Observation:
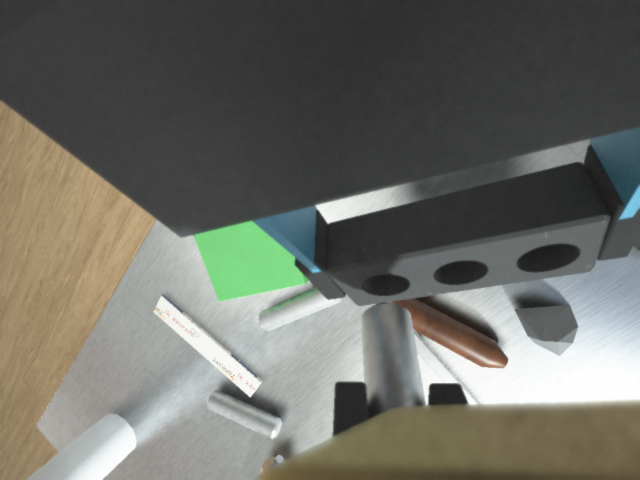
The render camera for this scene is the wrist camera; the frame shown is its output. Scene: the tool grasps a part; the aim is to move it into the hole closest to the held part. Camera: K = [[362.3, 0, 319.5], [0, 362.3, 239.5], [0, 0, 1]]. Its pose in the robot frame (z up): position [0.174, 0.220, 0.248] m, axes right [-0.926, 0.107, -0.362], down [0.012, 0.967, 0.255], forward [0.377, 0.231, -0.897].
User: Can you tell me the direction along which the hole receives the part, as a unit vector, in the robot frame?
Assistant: [0.17, -0.68, -0.72]
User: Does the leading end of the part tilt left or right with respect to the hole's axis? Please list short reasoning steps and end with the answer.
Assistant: Leading end at [385, 313]
30 mm back along its center line: [394, 397]
If it were straight, that would be at [391, 403]
The difference has a component of 3.2 px right
At about 3.3 px/mm, that's 3.2 / 3.3 = 1.0 mm
Its rear end leans asin(1.0 / 30) = 2° that way, so its leading end points left
Answer: left
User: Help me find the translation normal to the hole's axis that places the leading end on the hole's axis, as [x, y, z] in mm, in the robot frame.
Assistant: [-0.6, 1.4, -1.5]
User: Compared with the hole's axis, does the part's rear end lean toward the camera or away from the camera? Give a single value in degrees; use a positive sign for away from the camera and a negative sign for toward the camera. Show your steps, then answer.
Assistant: If it were straight, the part would be seen about 68° from end-on
It's seen about 56° from end-on
Its rear end leans 68 - 56 = 12° toward the camera, so its leading end points away from the camera
Answer: -12
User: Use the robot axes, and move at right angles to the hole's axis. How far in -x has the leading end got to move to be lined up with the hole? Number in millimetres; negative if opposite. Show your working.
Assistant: Move right ≈ 0.9 mm, along [-0.97, 0.00, -0.23]
Move away from the camera ≈ 1.9 mm, along [0.15, 0.74, -0.66]
x: 0.9 × -0.97 + 1.9 × 0.15 = -0.6 mm
Answer: 0.6
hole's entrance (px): [385, 285]
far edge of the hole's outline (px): [386, 295]
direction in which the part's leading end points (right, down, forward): [0.04, -0.69, 0.72]
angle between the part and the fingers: 27°
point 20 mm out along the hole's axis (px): [389, 337]
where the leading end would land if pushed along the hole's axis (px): [383, 283]
